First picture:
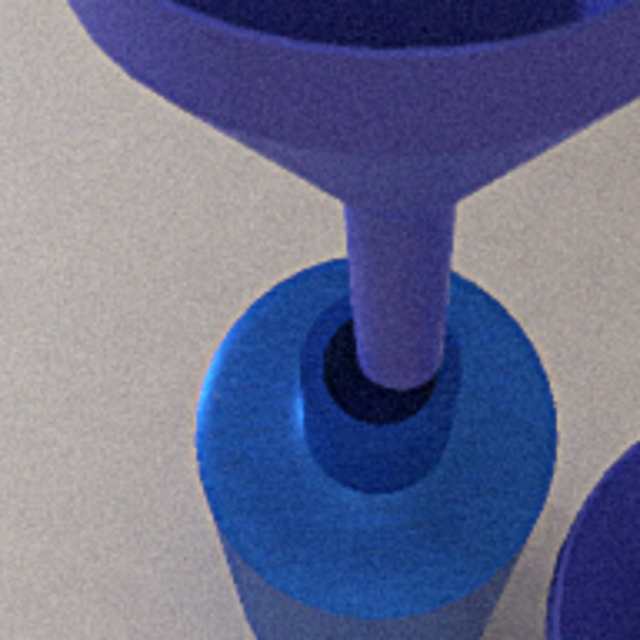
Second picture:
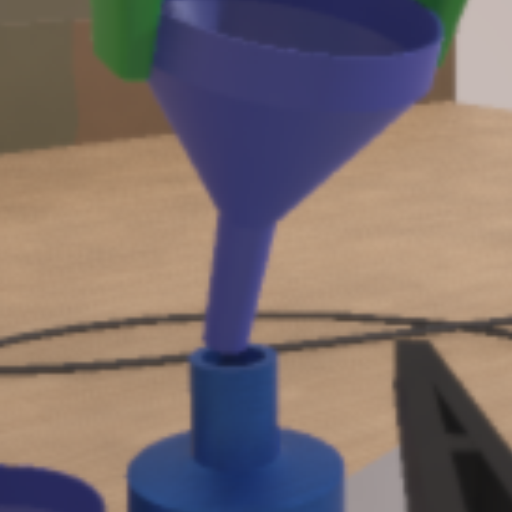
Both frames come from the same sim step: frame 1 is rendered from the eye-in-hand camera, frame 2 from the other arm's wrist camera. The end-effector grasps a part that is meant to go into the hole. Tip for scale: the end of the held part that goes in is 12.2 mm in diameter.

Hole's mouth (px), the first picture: [381, 366]
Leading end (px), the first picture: [400, 352]
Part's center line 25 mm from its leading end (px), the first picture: [400, 209]
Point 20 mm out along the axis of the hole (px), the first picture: [384, 308]
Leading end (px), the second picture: [225, 340]
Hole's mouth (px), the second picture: [233, 356]
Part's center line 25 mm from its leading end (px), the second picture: [244, 236]
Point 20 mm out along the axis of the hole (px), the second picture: [231, 265]
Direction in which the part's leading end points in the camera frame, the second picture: [-0.18, 0.89, 0.41]
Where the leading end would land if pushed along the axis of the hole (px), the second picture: [225, 358]
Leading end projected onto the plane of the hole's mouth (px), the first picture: [398, 363]
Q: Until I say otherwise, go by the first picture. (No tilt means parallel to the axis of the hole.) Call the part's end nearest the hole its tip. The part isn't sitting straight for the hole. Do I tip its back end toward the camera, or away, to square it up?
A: Toward
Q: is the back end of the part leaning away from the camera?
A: yes
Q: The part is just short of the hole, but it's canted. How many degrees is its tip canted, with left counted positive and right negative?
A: -2.9°
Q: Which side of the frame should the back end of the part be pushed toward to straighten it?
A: Right
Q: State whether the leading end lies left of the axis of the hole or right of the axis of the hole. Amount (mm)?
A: 2 mm right
